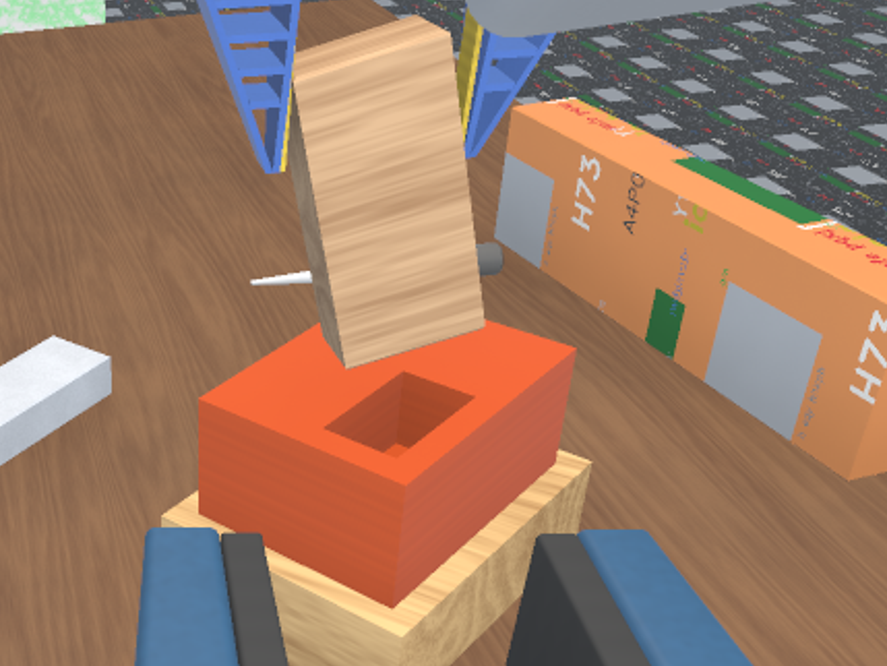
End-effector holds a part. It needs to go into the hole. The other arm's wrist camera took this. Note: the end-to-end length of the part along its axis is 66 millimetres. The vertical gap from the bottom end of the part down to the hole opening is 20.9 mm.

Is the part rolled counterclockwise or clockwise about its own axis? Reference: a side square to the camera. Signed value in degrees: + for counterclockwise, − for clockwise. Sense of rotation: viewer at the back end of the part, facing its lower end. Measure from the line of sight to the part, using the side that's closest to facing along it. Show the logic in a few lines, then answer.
Across its lower end, its midline runs from (338, 354) to (466, 315)
Square to the camera, that would run from (334, 346) to (471, 323)
So it's rolled about 16° counterclockwise
Answer: 16
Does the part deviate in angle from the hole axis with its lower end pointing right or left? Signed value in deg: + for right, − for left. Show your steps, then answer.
Lower end at (402, 334)
50 mm back along its center line: (369, 121)
If it were straight, that would be at (423, 115)
The difference has a component of 54.0 px left
At about 5.11 px/mm, that's 54.0 / 5.11 = 10.6 mm
Its back end leans asin(10.6 / 50) = 12° that way, so its lower end points right
Answer: 12
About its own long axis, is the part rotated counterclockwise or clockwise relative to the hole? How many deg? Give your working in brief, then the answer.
Across its lower end, its midline runs from (338, 354) to (466, 315)
Matched to the hole, that would run from (364, 368) to (437, 303)
So it's rolled about 38° clockwise
Answer: Clockwise, 38°
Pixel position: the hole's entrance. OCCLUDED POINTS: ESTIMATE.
(400, 412)
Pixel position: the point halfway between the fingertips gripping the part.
(366, 159)
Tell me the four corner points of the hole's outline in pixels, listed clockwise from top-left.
(322, 428), (403, 371), (475, 396), (396, 458)
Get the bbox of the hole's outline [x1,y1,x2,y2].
[322, 371, 475, 458]
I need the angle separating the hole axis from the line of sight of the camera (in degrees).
59°
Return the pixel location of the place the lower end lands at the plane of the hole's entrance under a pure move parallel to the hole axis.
(394, 414)
